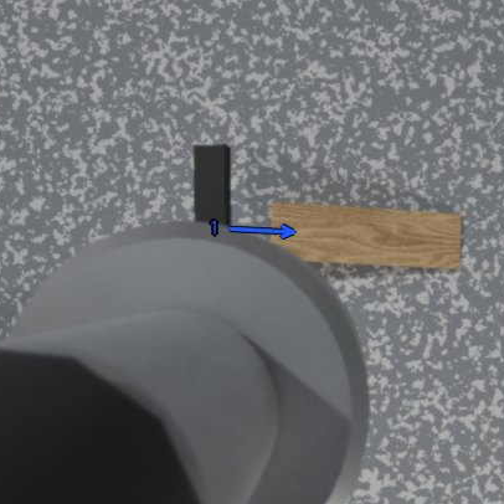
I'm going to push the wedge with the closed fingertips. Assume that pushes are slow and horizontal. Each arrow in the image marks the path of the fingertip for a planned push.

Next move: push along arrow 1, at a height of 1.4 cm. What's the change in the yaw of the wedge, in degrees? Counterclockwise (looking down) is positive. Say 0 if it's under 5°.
0
